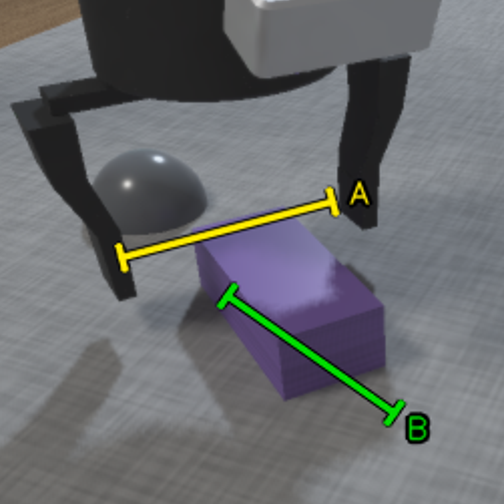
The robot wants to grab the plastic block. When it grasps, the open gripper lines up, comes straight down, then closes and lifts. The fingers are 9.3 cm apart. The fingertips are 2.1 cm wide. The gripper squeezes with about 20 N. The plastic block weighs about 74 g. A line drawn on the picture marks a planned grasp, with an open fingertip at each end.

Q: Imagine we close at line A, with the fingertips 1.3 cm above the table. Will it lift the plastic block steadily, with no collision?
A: No.
